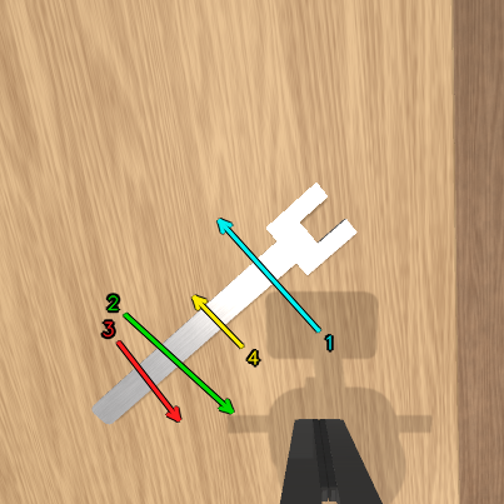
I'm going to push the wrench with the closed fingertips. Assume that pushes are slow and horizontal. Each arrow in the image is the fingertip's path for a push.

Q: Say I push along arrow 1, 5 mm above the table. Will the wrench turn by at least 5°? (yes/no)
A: yes
